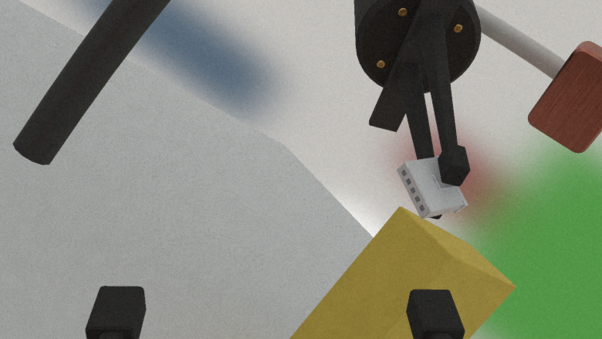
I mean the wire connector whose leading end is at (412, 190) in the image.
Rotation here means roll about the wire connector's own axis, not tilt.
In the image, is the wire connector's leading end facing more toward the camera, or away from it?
toward
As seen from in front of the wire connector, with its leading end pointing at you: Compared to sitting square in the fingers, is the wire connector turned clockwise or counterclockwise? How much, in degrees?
16° clockwise
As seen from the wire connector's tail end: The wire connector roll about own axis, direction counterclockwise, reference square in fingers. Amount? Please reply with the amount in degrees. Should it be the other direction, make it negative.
16
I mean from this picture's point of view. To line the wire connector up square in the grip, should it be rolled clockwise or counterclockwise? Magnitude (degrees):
16° counterclockwise
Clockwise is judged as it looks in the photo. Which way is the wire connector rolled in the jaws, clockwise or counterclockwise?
clockwise
